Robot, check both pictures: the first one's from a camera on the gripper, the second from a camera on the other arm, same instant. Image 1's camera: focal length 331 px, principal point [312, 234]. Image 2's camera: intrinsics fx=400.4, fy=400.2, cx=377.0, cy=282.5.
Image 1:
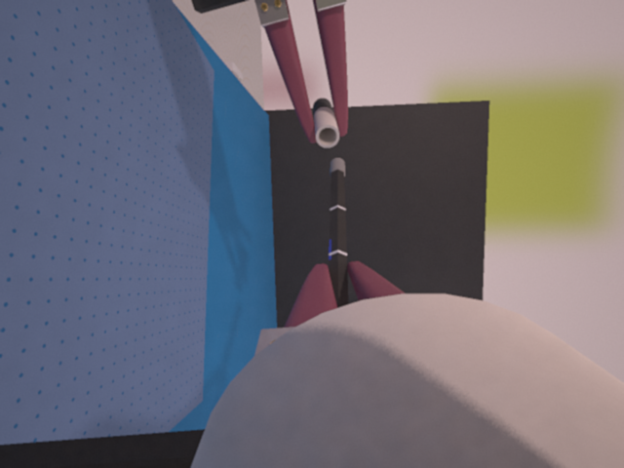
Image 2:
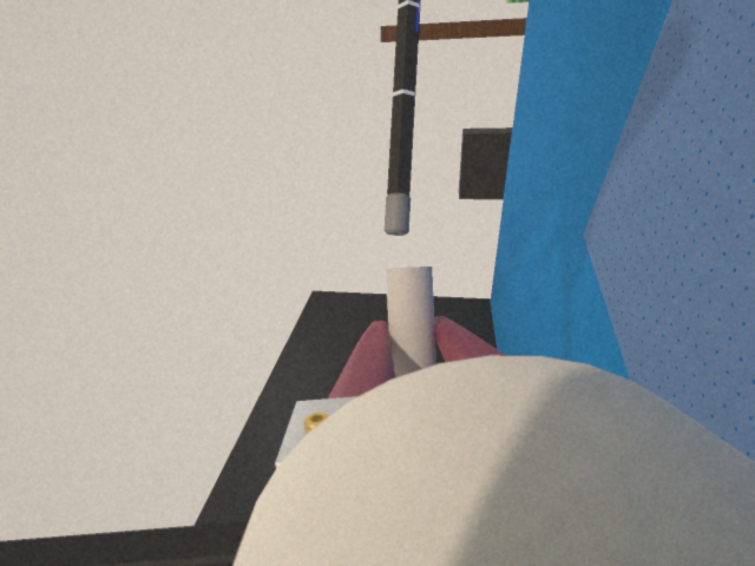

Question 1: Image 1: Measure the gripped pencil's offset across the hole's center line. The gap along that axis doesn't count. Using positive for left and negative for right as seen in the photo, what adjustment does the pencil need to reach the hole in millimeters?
+2.7 mm
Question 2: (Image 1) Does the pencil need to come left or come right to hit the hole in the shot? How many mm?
Left, 2.7 mm
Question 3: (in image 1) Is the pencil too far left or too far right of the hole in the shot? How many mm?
Right, 2.7 mm
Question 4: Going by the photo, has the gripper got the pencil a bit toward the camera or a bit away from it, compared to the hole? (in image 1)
A bit away from the camera, 14.3 mm.
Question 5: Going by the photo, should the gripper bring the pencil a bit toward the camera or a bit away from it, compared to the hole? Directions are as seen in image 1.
A bit toward the camera, 14.3 mm.
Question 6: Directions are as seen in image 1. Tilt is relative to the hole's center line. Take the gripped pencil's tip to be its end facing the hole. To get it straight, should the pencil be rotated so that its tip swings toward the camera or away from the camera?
Away from the camera
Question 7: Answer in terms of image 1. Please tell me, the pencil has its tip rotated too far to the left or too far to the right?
Too far to the right.
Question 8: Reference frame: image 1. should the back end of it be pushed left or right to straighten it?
right
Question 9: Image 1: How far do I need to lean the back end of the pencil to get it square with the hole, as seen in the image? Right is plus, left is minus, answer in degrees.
6°
